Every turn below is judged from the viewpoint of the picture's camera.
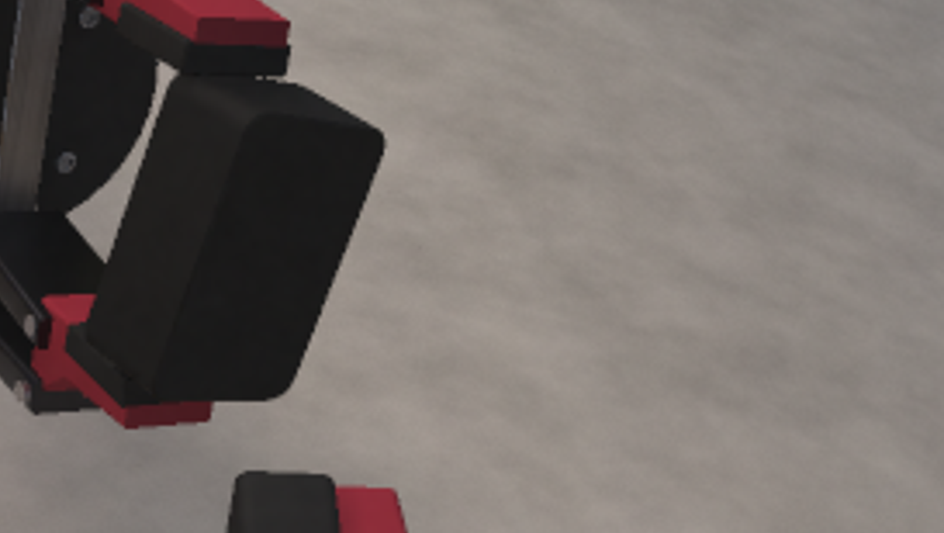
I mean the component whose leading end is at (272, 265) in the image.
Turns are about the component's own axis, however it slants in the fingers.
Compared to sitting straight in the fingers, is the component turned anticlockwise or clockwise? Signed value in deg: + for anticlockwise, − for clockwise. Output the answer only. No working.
-9
